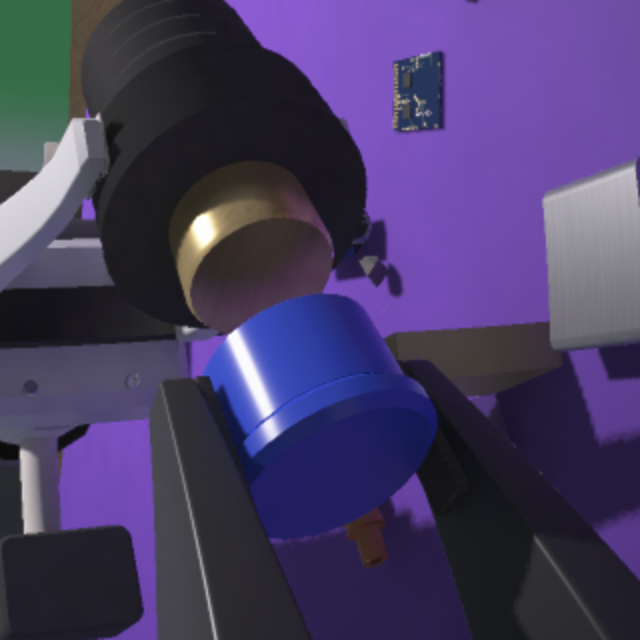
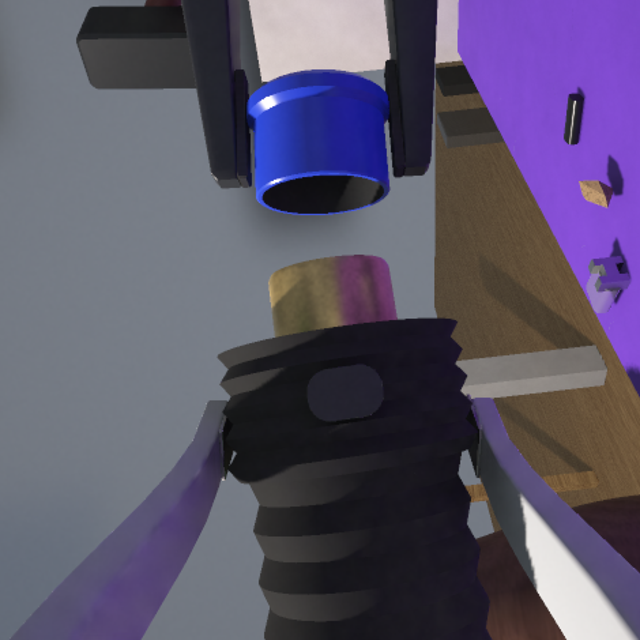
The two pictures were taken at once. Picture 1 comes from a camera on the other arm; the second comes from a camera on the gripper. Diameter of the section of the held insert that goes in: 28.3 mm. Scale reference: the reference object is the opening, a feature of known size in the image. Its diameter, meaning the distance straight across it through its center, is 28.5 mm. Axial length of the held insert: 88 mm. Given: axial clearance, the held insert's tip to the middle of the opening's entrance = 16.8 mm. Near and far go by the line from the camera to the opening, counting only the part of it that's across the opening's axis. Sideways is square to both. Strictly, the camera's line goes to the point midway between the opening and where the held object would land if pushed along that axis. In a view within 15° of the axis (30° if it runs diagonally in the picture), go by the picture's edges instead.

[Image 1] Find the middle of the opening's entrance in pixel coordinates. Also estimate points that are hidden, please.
[287, 364]

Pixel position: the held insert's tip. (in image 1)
[262, 279]

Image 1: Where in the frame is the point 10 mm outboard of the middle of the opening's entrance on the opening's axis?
[268, 324]

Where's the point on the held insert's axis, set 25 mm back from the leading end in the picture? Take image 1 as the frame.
[228, 199]

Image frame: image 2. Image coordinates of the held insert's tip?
[328, 270]

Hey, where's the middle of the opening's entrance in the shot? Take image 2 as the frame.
[323, 196]

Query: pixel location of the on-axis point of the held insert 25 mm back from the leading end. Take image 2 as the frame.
[343, 378]

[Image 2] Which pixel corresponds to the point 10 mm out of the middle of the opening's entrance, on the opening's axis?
[326, 237]

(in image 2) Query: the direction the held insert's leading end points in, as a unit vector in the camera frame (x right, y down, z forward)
[-0.14, -0.96, 0.25]

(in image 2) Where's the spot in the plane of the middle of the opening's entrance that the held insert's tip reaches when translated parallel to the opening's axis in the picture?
[323, 201]

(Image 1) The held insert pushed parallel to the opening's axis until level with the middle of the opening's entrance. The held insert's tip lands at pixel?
[296, 345]

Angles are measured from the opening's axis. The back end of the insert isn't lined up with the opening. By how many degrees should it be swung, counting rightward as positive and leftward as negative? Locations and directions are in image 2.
-4°

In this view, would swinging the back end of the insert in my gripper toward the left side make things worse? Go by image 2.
No

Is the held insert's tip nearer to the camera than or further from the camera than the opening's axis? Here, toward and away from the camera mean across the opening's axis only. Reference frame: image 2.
further

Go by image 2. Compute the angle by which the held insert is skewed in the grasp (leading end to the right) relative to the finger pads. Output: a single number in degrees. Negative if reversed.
-8
